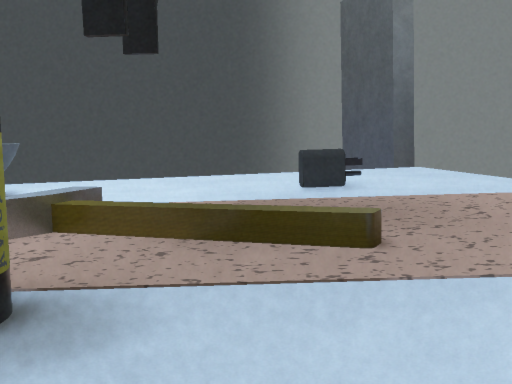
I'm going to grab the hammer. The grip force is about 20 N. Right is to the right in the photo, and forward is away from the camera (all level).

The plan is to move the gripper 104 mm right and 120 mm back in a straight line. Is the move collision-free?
Yes.
